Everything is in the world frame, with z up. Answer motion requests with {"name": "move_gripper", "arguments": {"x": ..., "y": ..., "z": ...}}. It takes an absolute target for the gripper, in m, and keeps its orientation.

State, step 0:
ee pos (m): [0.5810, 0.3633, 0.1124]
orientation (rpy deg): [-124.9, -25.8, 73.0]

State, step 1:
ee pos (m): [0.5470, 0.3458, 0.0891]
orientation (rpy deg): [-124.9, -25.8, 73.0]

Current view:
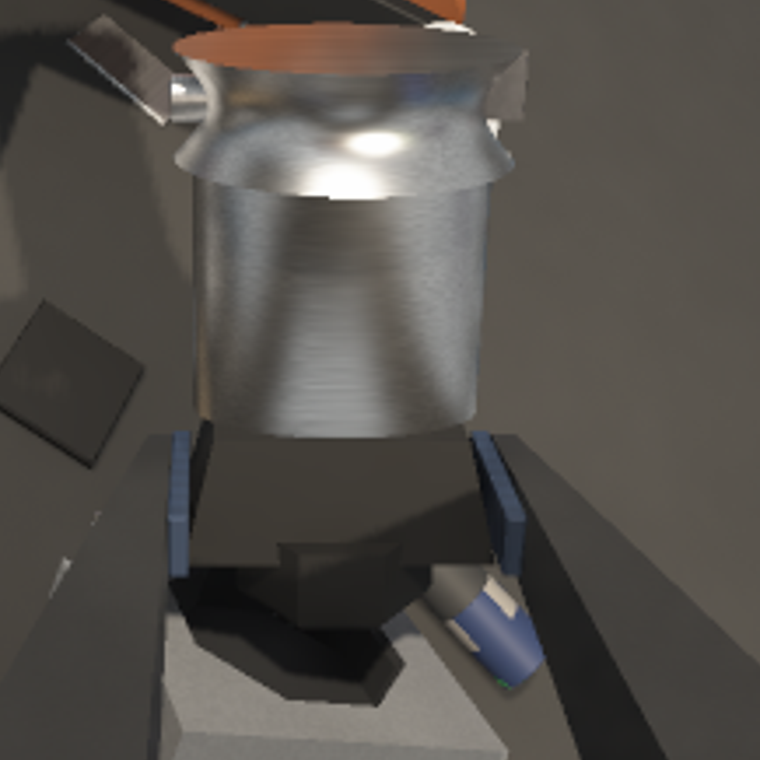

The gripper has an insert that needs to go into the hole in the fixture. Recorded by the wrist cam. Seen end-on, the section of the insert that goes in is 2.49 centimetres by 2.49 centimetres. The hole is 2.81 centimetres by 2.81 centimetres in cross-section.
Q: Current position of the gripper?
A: [0.5470, 0.3458, 0.0891]
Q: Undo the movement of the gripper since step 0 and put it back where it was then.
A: {"name": "move_gripper", "arguments": {"x": 0.5810, "y": 0.3633, "z": 0.1124}}
